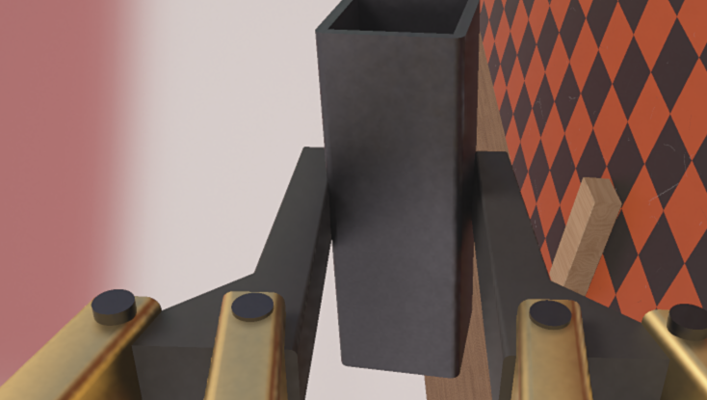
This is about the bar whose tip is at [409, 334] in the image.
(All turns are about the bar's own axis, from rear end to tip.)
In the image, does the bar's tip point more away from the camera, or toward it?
Away
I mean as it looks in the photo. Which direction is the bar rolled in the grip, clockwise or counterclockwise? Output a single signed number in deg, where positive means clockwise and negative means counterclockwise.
10.2
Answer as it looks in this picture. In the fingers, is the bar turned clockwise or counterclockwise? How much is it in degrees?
Clockwise, 10.2°
